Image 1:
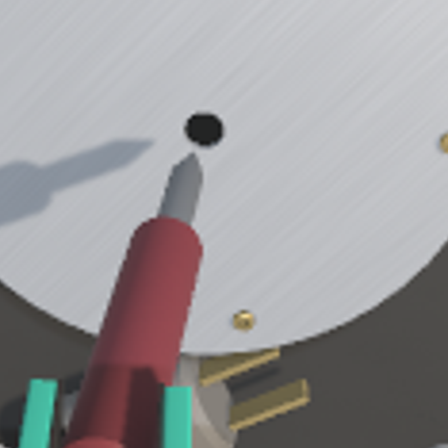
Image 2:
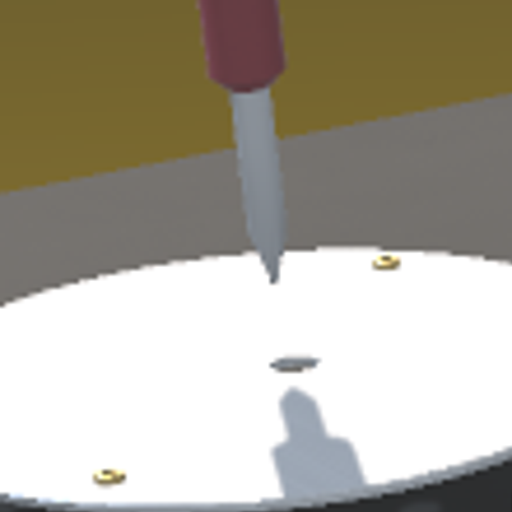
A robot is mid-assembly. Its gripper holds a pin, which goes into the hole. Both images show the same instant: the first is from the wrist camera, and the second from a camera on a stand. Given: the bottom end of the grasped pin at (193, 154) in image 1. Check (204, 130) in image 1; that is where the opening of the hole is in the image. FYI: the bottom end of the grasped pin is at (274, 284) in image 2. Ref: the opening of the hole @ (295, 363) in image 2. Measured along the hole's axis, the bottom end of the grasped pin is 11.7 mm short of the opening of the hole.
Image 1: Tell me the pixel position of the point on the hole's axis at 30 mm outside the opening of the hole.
(194, 216)
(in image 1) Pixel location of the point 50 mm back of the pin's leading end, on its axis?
(144, 324)
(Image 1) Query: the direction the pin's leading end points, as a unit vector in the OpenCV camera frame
[0.06, -0.40, 0.91]
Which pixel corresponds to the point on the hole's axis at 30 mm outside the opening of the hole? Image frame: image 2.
(274, 152)
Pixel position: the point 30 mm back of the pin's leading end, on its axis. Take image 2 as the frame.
(247, 73)
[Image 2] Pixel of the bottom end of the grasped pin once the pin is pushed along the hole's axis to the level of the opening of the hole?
(282, 366)
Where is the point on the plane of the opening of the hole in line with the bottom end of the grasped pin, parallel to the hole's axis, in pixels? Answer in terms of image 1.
(197, 123)
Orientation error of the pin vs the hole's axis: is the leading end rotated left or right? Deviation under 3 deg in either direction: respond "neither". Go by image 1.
right
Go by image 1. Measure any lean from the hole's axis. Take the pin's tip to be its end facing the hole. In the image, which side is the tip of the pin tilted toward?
Right
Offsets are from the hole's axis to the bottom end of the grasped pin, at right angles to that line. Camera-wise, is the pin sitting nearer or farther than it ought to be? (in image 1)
nearer
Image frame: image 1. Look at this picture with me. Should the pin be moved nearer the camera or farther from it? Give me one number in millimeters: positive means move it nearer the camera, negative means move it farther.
-1 mm
